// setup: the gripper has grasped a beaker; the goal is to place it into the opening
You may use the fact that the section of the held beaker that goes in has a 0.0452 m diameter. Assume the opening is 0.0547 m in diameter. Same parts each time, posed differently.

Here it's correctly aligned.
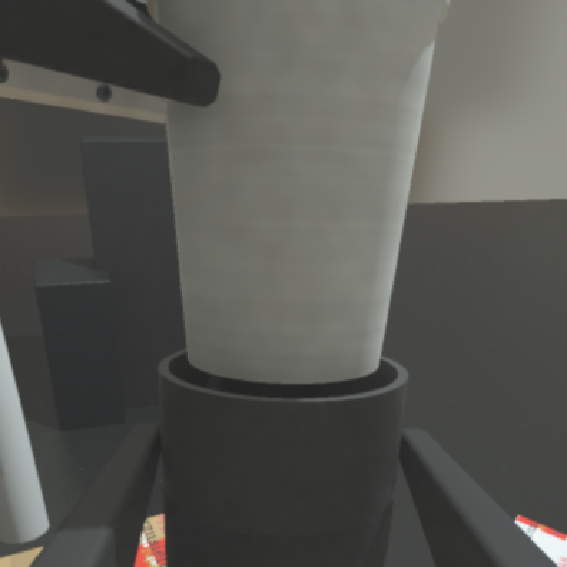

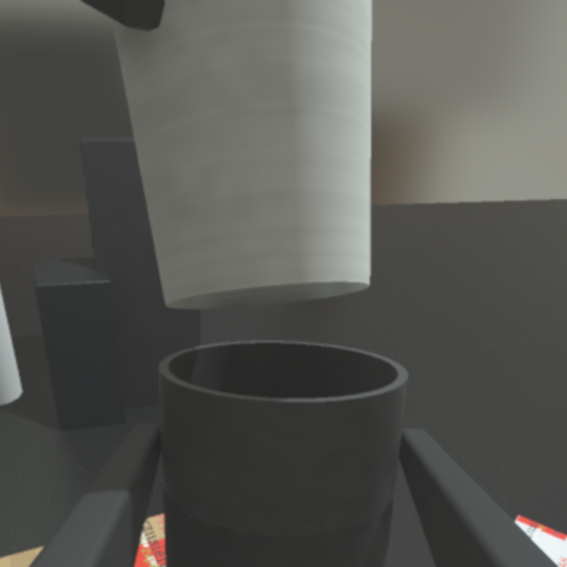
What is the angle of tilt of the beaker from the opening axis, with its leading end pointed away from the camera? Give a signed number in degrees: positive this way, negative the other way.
-12
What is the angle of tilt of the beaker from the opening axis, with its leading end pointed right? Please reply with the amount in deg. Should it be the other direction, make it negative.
7
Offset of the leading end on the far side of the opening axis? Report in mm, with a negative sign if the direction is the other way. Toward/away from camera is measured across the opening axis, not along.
-4

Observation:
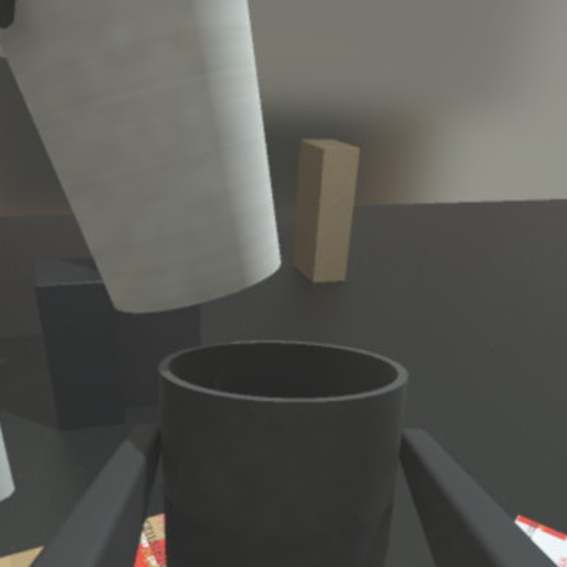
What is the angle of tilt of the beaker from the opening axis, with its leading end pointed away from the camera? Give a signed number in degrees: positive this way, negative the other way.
8
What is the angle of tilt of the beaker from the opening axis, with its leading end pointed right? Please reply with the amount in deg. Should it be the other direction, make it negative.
14
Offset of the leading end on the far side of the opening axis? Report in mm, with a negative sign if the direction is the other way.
23

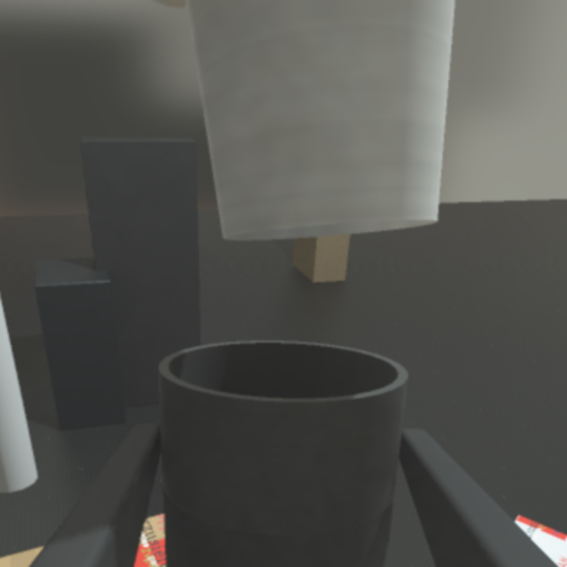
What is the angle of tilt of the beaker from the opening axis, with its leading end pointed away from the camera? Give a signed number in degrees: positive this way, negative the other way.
-4
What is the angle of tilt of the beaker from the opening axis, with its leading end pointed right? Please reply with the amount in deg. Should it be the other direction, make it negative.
6
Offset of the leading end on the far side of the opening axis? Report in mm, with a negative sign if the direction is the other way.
-4

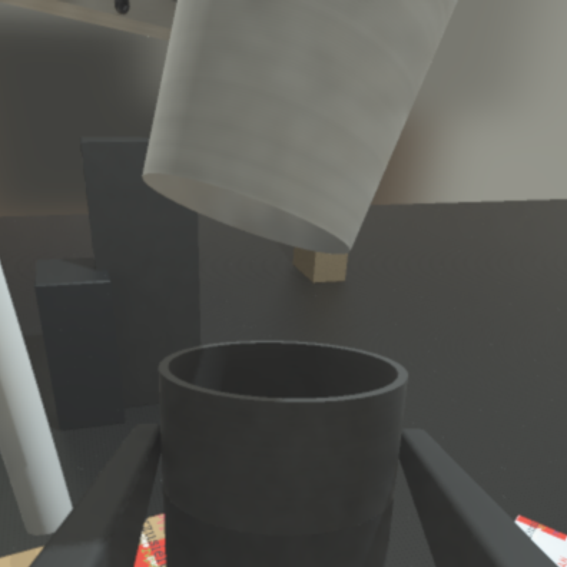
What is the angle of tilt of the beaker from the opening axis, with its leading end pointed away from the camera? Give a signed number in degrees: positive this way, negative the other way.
-9
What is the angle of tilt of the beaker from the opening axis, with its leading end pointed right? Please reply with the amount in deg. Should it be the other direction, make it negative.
-17
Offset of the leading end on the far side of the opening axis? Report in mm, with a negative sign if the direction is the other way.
-7

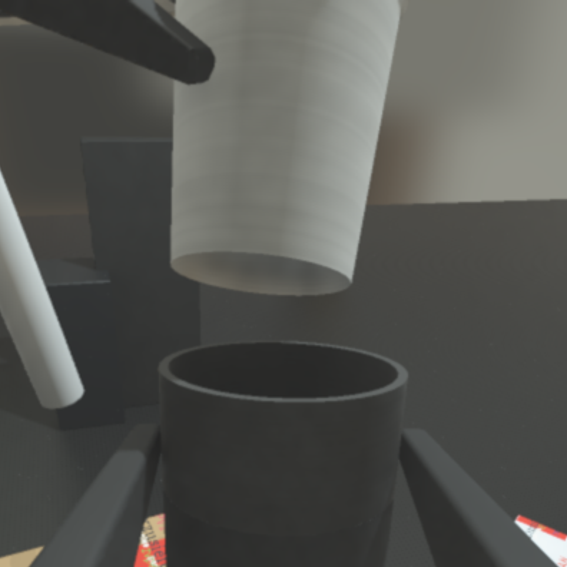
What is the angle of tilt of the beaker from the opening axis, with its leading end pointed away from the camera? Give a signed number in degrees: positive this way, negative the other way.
-18
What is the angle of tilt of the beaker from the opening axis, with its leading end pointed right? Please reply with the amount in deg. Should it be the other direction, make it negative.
-4
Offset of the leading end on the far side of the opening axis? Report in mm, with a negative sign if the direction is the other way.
14

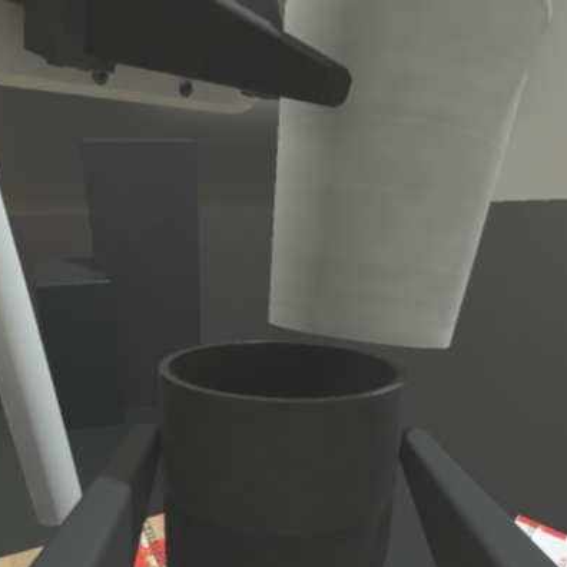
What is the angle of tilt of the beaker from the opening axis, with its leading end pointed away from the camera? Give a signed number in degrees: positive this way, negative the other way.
-6
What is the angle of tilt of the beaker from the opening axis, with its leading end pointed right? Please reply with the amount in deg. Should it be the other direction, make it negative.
-5
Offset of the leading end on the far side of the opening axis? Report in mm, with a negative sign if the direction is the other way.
12

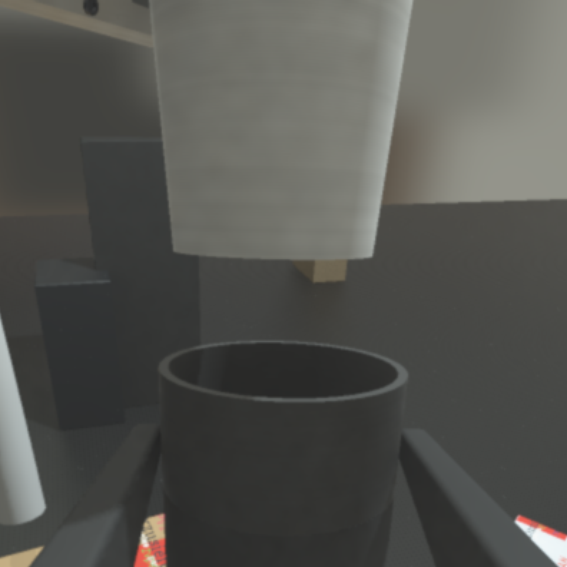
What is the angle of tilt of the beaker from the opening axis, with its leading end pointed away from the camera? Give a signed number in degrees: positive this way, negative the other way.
0
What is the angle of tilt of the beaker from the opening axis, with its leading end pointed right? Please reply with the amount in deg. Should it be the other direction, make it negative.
0
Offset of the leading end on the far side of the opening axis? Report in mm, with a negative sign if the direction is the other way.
3
